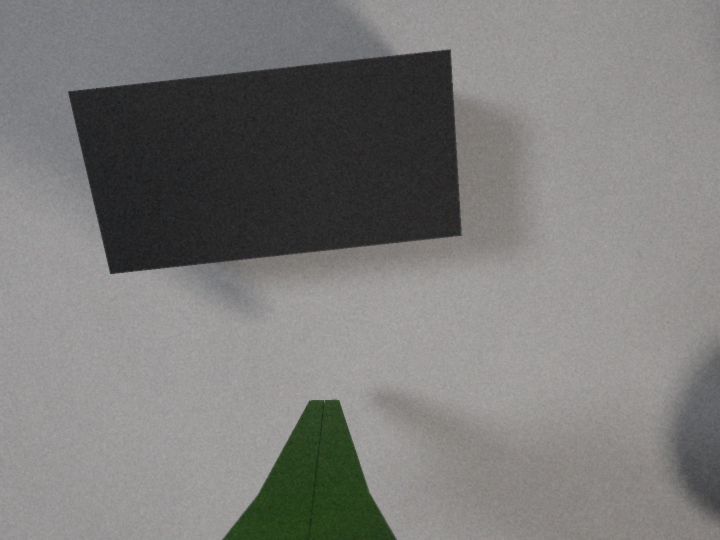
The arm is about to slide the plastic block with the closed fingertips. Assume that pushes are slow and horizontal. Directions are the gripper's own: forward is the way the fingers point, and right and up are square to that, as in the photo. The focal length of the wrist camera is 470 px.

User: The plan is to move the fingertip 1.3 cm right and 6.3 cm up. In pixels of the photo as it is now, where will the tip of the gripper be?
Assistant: (367, 193)

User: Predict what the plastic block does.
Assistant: It slides, and turns counterclockwise by about 15° (seen from above).

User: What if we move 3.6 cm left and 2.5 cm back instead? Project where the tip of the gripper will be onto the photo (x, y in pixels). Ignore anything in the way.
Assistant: (171, 459)

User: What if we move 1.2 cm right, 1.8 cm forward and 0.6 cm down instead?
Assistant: (363, 396)

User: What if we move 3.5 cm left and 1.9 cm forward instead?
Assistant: (222, 380)

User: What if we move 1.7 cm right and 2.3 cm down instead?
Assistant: (381, 473)
